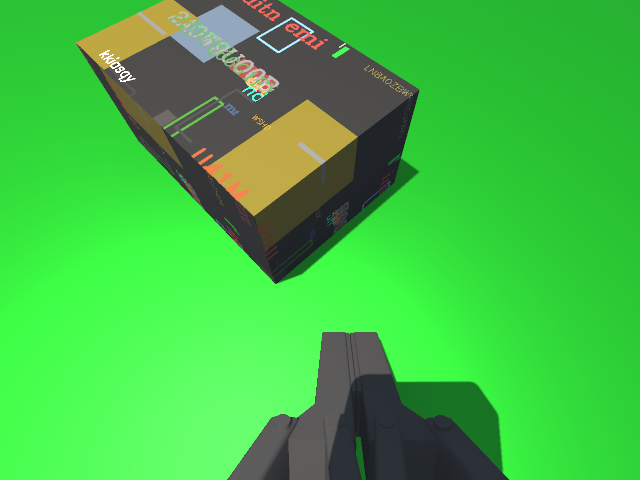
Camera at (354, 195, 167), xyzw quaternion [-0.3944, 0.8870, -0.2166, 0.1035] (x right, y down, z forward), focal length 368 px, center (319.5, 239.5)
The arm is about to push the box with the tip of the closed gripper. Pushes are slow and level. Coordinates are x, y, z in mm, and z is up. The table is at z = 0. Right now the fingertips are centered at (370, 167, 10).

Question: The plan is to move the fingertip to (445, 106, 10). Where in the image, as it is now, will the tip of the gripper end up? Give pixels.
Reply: (333, 168)

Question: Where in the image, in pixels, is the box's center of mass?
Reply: (251, 120)

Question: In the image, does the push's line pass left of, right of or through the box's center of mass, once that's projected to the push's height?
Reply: Right of it

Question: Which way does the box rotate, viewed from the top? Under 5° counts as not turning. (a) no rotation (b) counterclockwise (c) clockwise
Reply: b
